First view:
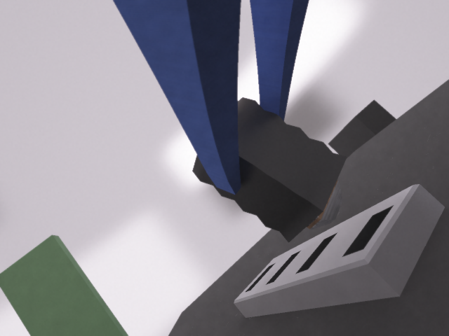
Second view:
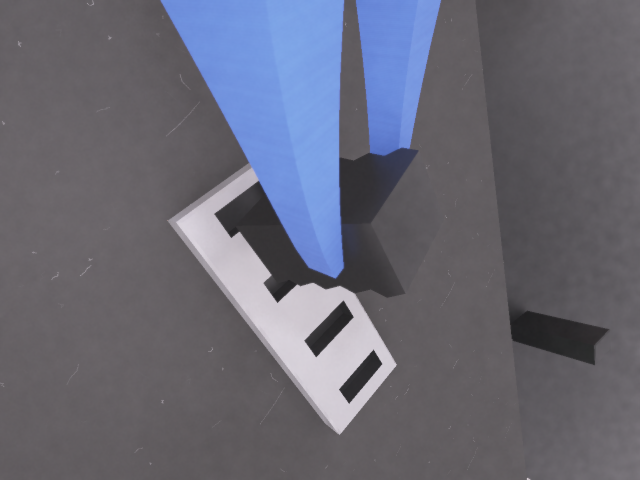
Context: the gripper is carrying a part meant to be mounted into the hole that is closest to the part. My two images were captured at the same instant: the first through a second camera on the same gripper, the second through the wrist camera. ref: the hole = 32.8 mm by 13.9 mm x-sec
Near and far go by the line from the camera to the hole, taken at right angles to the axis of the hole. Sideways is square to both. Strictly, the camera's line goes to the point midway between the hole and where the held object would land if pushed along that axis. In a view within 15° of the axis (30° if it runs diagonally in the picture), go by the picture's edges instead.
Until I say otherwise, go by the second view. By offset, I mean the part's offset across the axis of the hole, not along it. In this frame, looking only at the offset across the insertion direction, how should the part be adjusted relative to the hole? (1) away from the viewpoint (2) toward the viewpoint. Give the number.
2
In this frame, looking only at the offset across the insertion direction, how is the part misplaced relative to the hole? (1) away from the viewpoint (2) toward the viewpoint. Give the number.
1
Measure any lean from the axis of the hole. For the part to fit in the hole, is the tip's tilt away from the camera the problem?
No
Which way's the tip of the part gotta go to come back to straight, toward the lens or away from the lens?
Away
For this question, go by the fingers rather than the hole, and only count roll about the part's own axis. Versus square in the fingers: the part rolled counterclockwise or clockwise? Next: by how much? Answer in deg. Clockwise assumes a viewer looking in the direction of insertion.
Counterclockwise, 4°
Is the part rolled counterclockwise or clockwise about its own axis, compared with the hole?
Counterclockwise
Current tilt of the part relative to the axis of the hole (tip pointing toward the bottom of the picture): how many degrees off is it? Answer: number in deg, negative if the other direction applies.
4
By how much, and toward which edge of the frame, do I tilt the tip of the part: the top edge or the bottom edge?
4° toward the top edge
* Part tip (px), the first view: (336, 211)
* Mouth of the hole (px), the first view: (368, 230)
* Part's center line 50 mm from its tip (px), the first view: (252, 157)
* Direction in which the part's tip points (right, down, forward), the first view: [0.82, 0.55, -0.15]
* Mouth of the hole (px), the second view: (249, 205)
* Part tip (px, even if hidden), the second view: (269, 223)
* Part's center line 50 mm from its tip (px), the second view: (357, 222)
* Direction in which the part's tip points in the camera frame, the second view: [-0.74, -0.03, 0.67]
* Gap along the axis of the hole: 14 mm
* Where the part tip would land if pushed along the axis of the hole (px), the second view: (255, 222)
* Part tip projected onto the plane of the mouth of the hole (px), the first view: (357, 233)
